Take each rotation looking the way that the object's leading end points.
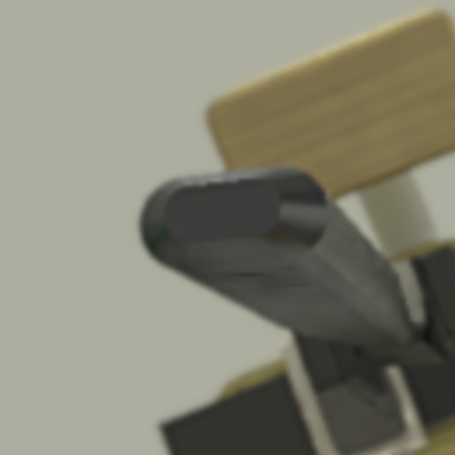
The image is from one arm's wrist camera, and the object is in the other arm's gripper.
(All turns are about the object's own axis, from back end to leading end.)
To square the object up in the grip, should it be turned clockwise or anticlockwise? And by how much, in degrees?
16° clockwise
